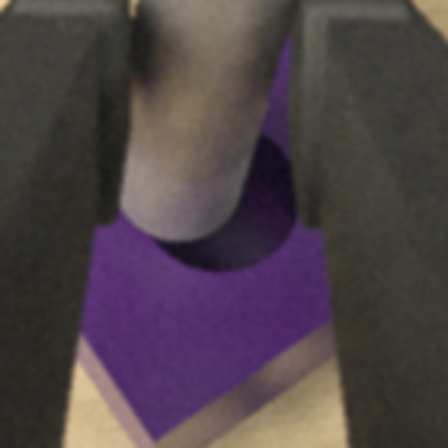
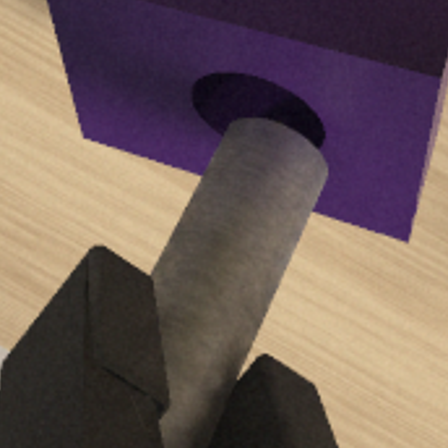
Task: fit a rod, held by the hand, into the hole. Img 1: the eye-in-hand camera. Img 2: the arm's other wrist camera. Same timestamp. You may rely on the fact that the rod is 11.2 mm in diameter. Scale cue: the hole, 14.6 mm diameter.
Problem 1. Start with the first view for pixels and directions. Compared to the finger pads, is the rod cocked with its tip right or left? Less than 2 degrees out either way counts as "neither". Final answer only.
left
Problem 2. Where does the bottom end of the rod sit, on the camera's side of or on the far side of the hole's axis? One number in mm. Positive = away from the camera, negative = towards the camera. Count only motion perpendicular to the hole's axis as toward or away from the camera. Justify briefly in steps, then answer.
The first view: tip at [176, 182], hole at [219, 195]
The second view: tip at [278, 149], hole at [256, 116]
Let g be the gap along the axis, d the offset away from the first view's camera, and s the offset to the right in the first view
s ≈ -3.8 mm
In the first view it looks 1.0 mm out along the axis: 0.37 g + 0.93 d + 0.03 s = 1.0
In the second view it looks 2.4 mm out along the axis: 0.86 g + 0.47 d - 0.19 s = 2.4
Solving: g = 1.7 mm, d = 0.5 mm
=> +0.5
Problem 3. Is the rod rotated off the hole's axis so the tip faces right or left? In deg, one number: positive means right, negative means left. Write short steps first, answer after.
Tip at [176, 182]
30 mm back along its center line: [210, 25]
If it were straight, that would be at [171, 23]
The difference has a component of 38.9 px right
At about 13.8 px/mm, that's 38.9 / 13.8 = 2.8 mm
Its tail end leans asin(2.8 / 30) = 5° that way, so its tip points left
=> -5
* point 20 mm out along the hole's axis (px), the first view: [222, 99]
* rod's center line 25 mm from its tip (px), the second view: [174, 361]
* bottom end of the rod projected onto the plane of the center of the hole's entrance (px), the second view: [282, 137]
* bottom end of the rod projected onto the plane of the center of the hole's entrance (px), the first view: [177, 189]
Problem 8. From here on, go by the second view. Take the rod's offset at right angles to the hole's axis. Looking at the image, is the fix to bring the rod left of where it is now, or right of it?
The fix is to bring it left.
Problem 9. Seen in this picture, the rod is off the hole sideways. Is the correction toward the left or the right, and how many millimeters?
Toward the left, 3.3 mm
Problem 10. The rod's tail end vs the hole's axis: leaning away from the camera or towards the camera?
towards
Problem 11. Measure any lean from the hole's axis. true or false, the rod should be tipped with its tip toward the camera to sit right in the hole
true
